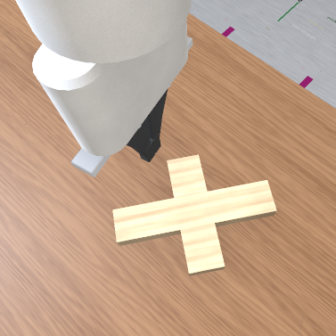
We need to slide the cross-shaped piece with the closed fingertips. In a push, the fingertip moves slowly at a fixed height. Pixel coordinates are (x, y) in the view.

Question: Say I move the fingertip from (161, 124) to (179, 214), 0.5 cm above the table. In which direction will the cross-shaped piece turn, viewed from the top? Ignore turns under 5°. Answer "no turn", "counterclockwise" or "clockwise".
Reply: counterclockwise
